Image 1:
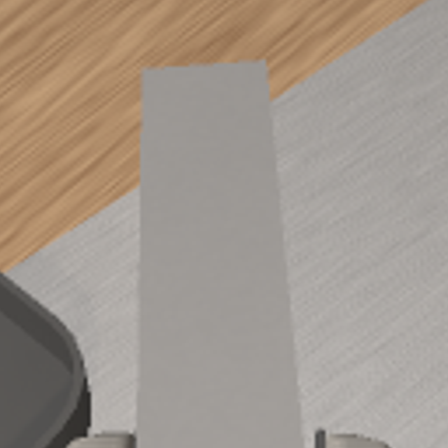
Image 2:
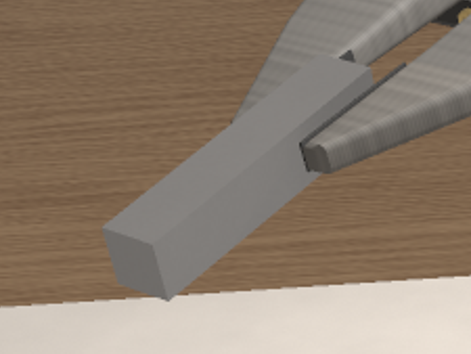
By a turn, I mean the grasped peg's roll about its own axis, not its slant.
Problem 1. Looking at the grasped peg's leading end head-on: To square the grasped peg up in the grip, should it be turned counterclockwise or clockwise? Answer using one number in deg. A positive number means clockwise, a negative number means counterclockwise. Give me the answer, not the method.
-4
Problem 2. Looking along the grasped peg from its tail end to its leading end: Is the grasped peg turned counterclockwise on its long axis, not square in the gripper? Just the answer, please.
Yes
